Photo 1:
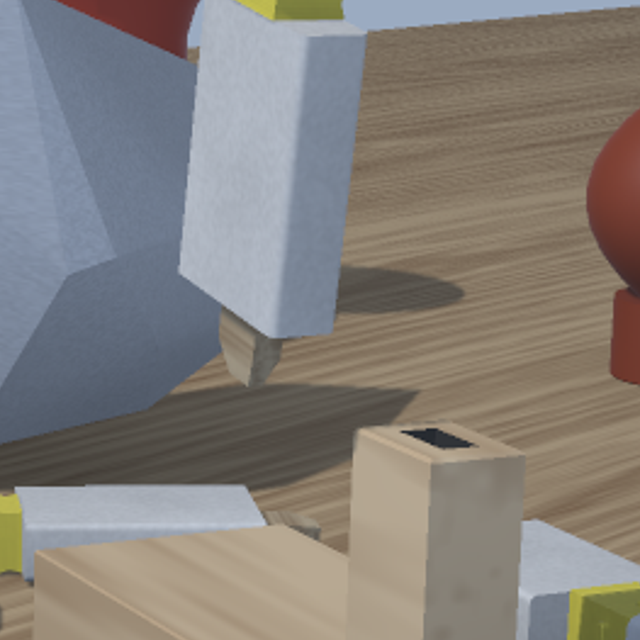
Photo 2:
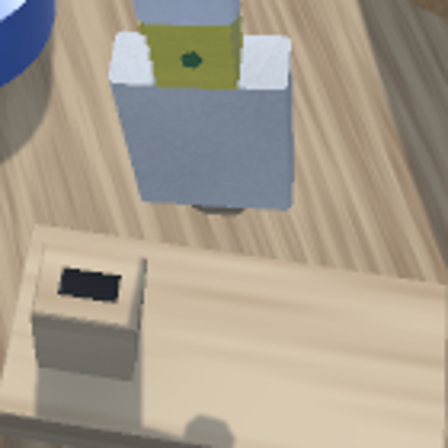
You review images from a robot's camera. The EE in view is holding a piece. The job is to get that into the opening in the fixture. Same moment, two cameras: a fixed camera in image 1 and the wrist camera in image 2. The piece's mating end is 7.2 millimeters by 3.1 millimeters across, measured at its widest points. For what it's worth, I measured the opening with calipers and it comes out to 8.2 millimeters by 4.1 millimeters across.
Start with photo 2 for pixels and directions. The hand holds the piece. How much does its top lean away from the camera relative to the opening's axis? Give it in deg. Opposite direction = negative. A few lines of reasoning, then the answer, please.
If it were straight, the piece would be seen about 26° from end-on
It's seen about 27° from end-on
Its top leans 27 - 26 = 1° farther from the camera, so its bottom points closer to the camera
So: 1

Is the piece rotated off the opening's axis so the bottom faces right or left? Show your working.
Bottom at (221, 209)
30 mm back along its center line: (204, 94)
If it were straight, that would be at (245, 99)
The difference has a component of 41.0 px left
At about 8.63 px/mm, that's 41.0 / 8.63 = 4.8 mm
Its top leans asin(4.8 / 30) = 9° that way, so its bottom points right
So: right

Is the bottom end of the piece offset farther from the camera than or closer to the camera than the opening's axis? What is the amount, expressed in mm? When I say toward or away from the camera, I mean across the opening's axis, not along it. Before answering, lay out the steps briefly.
Photo 2: bottom at (221, 209), opening at (89, 285)
Photo 1: bottom at (246, 379), opening at (439, 438)
Let g be the gap along the axis, d the offset away from photo 2's camera, and s the offset to the right in photo 2
s ≈ 16.7 mm
In photo 2 it looks 10.2 mm out along the axis: 0.37 g + 0.92 d - 0.13 s = 10.2
In photo 1 it looks 5.0 mm out along the axis: 0.97 g - 0.12 d + 0.19 s = 5.0
Solving: g = 3.4 mm, d = 12.1 mm
So: 12.1 mm farther

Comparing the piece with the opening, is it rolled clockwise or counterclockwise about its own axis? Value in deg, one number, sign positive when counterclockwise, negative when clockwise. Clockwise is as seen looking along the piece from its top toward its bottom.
1

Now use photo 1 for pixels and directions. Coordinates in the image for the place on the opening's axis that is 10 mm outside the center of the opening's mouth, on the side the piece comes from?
(443, 336)

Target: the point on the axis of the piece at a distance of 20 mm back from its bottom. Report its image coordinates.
(266, 183)

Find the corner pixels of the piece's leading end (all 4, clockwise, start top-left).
(229, 372), (244, 371), (262, 385), (247, 386)

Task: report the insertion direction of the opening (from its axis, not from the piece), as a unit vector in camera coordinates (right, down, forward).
[-0.04, 0.97, 0.26]

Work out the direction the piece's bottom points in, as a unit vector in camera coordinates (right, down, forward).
[-0.11, 0.91, 0.39]

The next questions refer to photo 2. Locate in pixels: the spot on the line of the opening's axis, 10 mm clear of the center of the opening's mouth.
(89, 256)

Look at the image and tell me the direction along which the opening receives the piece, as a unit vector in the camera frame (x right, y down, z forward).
[0.00, 0.49, 0.87]

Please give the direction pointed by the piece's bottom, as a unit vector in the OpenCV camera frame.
[0.15, 0.51, 0.85]

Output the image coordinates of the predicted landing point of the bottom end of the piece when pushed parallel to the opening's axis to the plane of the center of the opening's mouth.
(218, 220)

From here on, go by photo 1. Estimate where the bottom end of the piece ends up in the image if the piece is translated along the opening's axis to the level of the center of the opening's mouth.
(245, 413)

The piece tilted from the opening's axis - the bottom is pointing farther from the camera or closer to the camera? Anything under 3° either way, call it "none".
farther

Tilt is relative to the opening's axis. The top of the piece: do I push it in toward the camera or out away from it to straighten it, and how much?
Out away from the camera, 8 degrees

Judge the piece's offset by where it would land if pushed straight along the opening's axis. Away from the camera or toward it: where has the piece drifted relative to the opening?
Away from it
